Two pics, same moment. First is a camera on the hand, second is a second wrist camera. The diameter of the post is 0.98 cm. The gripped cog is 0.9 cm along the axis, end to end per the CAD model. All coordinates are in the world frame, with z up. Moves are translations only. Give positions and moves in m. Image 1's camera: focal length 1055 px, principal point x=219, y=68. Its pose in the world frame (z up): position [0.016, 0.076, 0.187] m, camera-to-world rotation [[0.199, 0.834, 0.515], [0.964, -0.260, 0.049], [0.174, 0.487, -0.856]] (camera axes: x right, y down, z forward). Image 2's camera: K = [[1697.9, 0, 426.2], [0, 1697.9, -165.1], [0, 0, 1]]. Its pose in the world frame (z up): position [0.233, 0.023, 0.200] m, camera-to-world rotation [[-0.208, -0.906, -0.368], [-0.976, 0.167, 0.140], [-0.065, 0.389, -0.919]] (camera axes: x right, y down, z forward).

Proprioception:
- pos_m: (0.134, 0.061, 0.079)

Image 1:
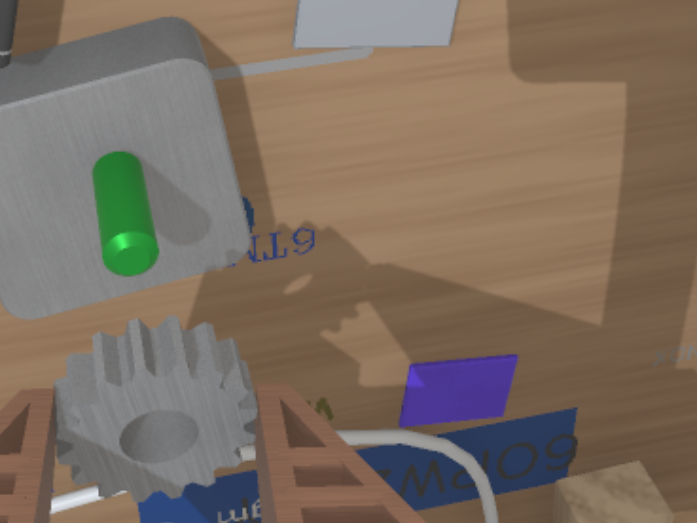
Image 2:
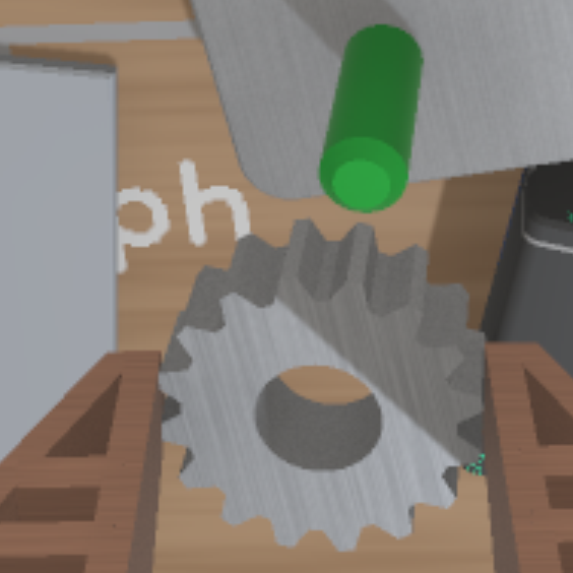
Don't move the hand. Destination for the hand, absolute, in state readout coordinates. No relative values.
(0.134, 0.061, 0.079)

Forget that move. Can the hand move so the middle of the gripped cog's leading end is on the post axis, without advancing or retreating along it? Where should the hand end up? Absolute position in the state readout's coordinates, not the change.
(0.133, 0.061, 0.079)
